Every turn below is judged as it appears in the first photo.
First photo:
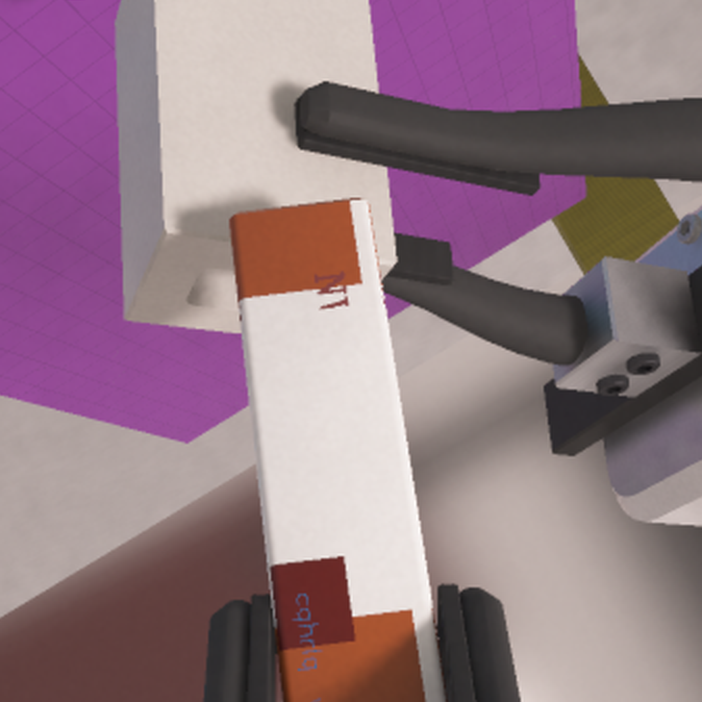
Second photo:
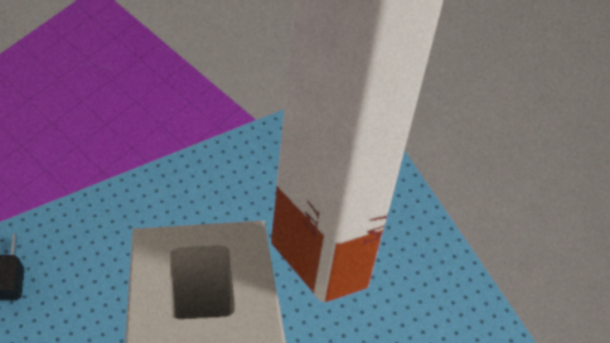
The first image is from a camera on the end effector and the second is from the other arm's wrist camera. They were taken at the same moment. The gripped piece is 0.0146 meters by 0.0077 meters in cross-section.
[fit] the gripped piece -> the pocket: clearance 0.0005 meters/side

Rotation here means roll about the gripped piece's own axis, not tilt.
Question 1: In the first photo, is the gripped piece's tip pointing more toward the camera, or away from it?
Away
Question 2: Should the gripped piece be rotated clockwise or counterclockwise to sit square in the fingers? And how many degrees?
Counterclockwise, 1 degree
